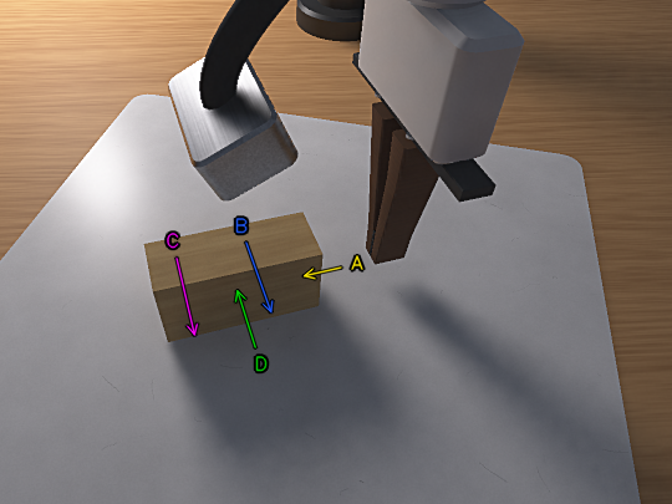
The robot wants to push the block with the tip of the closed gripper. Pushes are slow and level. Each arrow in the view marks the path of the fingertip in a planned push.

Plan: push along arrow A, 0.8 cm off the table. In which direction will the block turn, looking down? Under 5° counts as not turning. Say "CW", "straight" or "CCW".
straight
